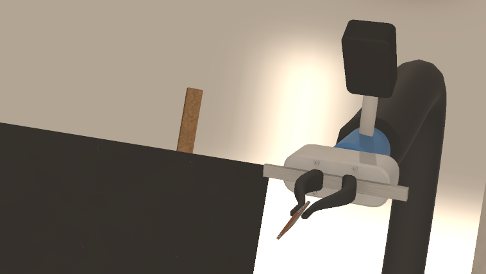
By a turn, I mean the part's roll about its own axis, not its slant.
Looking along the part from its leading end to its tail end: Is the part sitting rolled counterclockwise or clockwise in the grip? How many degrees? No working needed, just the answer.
Clockwise, 30.7°
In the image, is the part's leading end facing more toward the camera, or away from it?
Toward
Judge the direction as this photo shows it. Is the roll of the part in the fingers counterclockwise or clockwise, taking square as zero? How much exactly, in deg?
Clockwise, 30.7°
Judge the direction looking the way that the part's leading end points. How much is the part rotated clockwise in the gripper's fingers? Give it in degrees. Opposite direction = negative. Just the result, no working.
-30.7
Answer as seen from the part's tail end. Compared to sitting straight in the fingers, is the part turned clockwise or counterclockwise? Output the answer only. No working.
Counterclockwise
